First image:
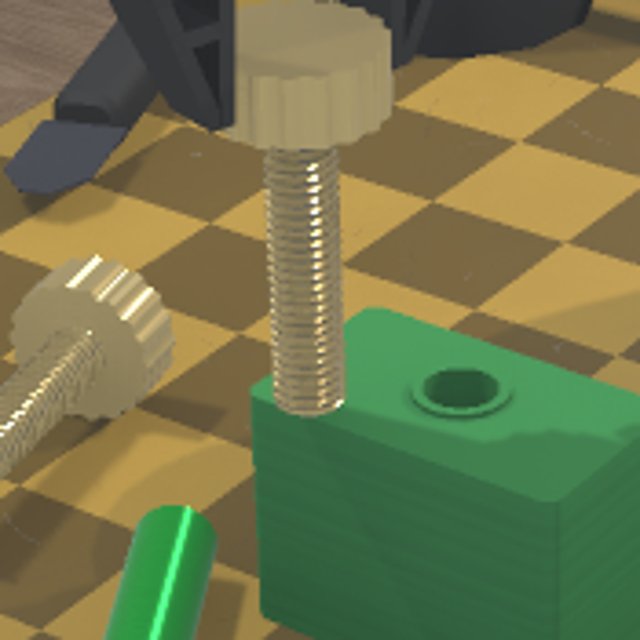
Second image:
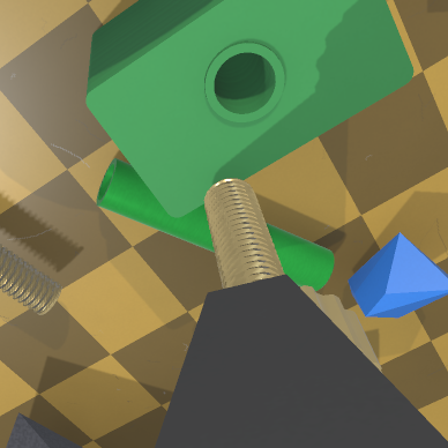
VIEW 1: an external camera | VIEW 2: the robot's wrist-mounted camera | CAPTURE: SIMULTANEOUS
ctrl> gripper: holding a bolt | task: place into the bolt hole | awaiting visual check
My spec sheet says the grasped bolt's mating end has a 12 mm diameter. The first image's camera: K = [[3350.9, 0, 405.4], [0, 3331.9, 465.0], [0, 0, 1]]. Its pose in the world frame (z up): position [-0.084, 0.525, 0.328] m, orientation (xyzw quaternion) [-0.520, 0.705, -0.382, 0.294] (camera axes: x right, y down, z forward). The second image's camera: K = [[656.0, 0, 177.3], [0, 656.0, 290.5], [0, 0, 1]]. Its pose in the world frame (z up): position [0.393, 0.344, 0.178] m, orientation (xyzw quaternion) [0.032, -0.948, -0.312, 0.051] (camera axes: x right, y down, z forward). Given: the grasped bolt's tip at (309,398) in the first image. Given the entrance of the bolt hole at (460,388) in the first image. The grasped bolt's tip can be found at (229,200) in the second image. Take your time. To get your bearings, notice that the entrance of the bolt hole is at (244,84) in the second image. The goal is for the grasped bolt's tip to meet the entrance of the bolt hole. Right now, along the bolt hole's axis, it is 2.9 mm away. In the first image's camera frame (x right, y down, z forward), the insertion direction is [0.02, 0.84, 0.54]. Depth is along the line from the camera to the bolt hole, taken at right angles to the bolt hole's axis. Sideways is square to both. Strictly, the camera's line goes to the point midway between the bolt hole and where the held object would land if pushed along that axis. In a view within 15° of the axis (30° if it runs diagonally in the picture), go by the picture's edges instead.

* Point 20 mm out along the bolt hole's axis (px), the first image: (459,281)
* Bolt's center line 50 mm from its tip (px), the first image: (299,120)
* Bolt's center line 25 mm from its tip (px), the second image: (247,262)
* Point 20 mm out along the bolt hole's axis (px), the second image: (262,121)
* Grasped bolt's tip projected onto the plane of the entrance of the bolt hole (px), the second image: (228,194)
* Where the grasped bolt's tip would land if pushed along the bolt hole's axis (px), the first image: (310,413)

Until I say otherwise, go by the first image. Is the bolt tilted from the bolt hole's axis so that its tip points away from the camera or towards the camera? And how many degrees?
0 degrees

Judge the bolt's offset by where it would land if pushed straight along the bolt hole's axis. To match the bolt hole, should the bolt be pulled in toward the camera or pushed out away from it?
Pushed out

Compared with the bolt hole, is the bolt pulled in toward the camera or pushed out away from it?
Pulled in
